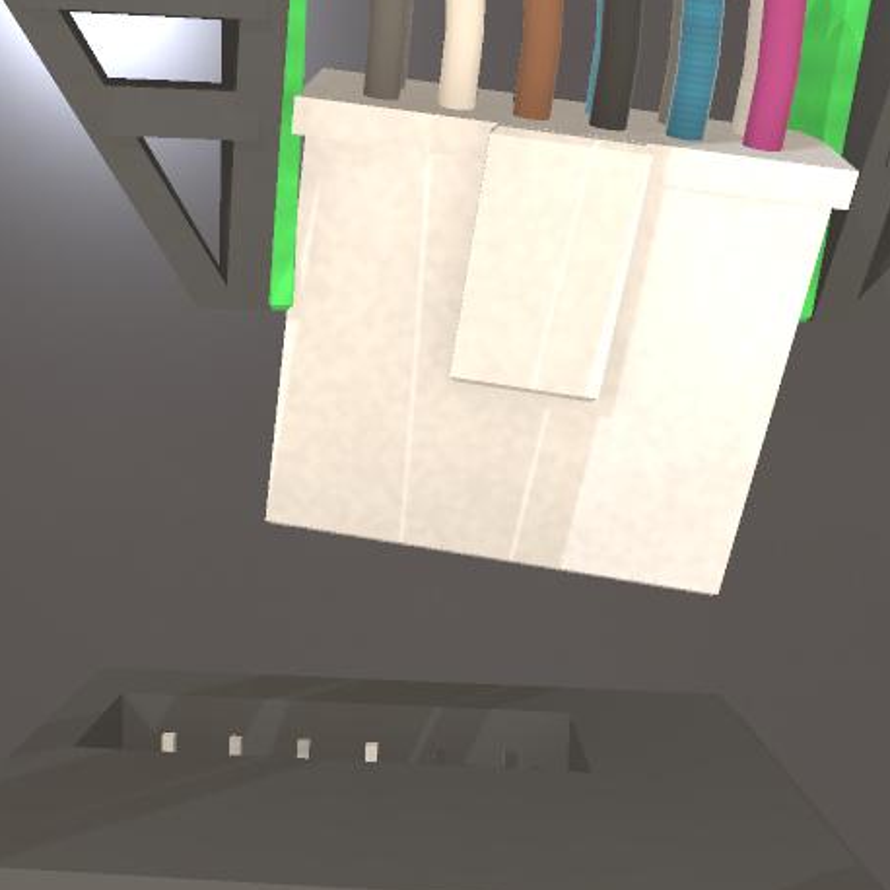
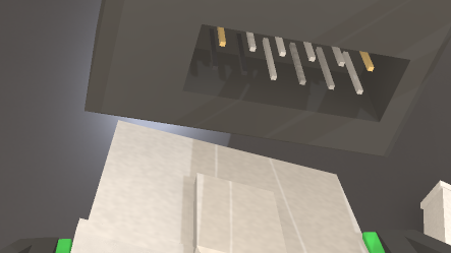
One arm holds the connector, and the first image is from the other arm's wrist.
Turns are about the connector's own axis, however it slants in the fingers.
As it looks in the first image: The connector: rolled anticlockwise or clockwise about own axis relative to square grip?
Clockwise

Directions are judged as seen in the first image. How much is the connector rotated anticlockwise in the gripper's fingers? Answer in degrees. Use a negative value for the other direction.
-15

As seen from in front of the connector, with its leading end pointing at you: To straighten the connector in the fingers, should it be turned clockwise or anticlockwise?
Clockwise

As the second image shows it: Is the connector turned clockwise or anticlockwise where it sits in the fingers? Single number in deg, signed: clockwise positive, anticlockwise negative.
+15
